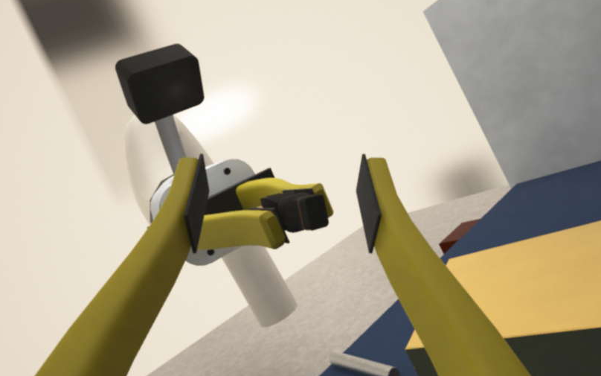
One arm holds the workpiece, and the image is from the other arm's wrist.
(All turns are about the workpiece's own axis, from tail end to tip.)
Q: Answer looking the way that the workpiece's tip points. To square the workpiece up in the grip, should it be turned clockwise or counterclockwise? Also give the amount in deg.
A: Clockwise, 14°
